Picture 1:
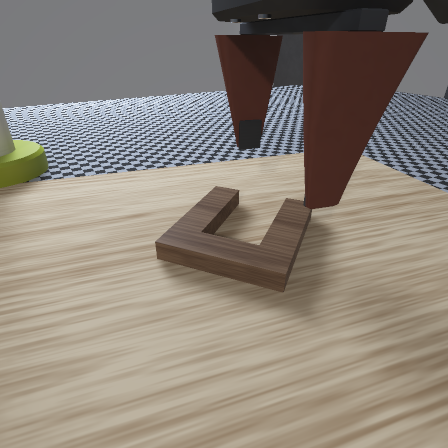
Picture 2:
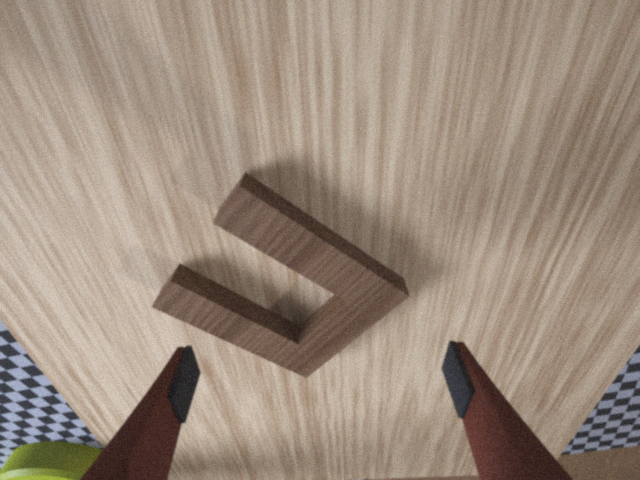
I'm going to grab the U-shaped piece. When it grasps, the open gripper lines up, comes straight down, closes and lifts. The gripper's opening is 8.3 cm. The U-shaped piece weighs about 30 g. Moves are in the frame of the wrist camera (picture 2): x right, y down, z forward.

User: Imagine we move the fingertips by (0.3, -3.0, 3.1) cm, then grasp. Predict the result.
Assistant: It's held firmly, and lifts cleanly.

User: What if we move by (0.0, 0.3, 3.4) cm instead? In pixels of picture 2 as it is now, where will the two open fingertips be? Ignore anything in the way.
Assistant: (224, 338) and (416, 334)

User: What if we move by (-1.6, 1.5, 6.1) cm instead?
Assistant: (208, 346) and (371, 343)

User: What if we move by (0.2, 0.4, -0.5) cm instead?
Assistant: (196, 377) and (455, 372)

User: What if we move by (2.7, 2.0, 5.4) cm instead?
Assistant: (290, 362) and (460, 359)

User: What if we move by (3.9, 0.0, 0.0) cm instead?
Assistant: (314, 358) and (562, 354)

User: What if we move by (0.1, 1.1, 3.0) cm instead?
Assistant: (225, 361) and (422, 357)

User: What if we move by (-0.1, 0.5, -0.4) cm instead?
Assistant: (188, 376) and (444, 372)
